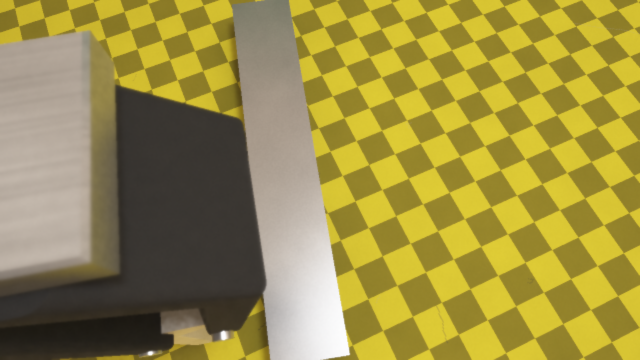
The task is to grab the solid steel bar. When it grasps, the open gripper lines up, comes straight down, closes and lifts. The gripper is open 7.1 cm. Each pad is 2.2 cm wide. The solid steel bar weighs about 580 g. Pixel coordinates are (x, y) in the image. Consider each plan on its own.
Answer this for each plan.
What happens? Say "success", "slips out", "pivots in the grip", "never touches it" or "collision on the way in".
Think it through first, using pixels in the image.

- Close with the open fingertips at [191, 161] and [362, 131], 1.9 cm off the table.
Way in: clear.
Between the pads: nothing. They close 0.3 cm short of it.
Answer: never touches it

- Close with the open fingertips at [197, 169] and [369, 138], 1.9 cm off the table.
Way in: clear.
Between the pads: nothing. They close 0.2 cm short of it.
Answer: never touches it
